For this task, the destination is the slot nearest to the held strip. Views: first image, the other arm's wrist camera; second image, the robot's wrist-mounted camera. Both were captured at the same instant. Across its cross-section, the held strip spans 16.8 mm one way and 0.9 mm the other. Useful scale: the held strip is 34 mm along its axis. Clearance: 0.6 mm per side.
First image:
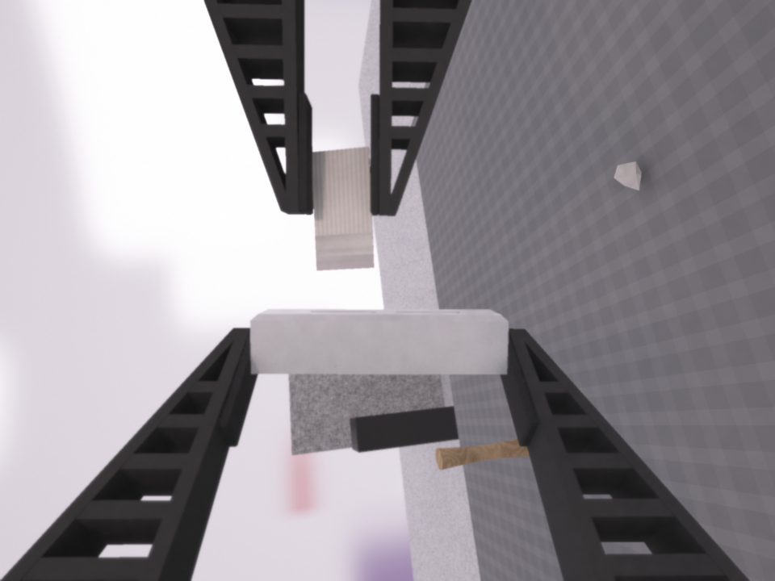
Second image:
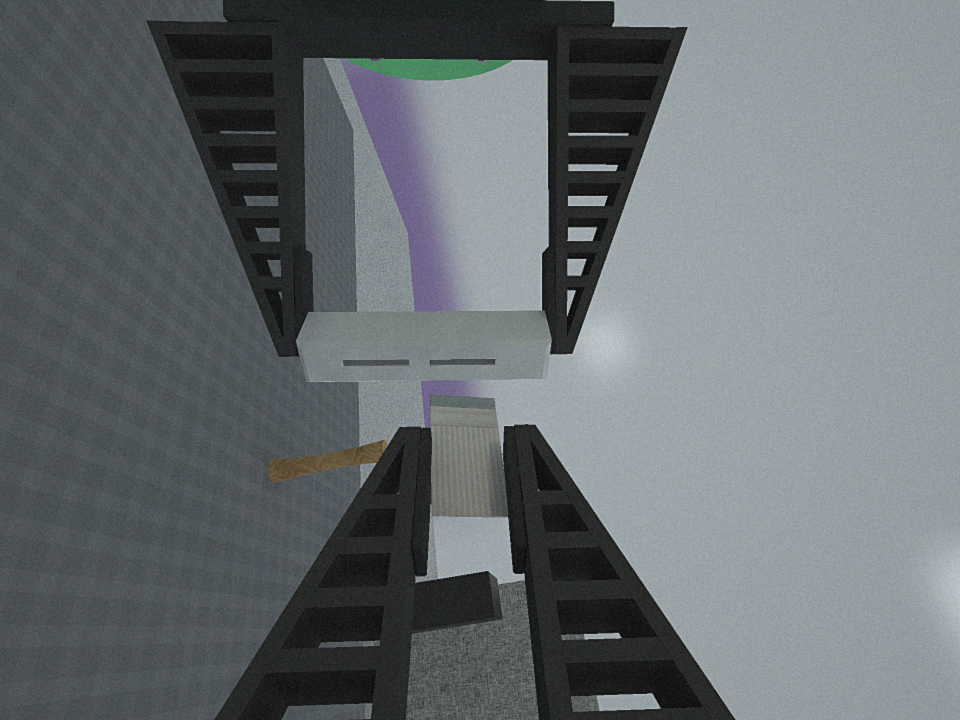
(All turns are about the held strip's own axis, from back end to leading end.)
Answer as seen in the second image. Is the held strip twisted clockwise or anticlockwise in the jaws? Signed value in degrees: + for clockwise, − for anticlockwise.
9
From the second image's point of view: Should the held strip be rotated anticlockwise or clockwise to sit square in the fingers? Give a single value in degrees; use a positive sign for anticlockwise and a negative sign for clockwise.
9
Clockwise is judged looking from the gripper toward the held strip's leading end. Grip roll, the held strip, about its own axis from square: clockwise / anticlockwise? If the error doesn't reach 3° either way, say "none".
clockwise
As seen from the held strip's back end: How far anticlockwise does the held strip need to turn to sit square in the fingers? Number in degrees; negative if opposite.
9
